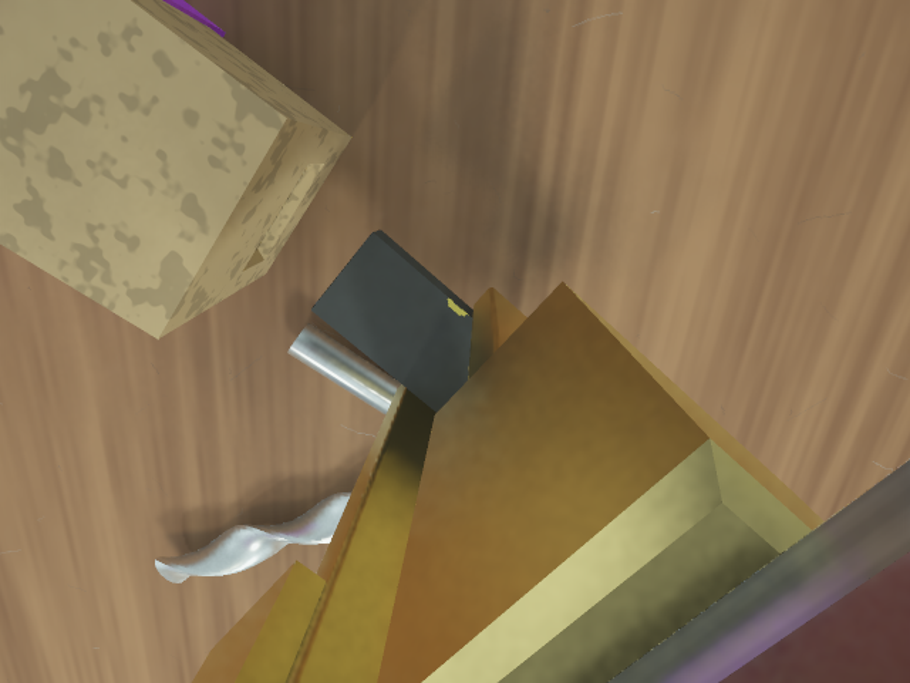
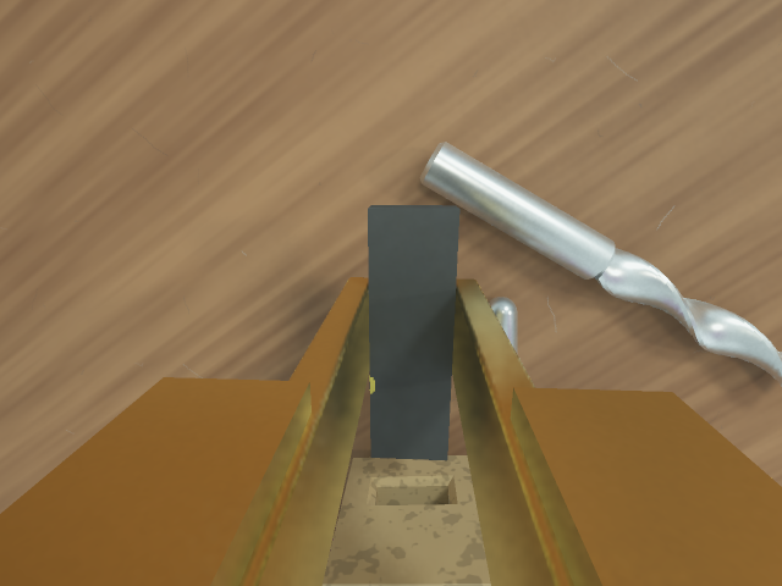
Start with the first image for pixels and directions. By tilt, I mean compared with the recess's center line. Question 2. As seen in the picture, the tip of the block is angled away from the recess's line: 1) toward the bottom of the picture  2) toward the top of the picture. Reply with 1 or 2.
2
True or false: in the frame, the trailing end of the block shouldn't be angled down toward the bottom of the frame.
True
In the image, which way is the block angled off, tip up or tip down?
Tip up
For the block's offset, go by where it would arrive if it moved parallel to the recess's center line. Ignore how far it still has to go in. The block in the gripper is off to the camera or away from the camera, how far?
To the camera, 4.9 mm.
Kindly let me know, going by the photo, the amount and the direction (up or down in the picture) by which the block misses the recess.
Down, 1.5 mm
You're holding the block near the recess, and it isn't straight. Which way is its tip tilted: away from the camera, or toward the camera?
away
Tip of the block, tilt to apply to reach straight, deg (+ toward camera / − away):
4°
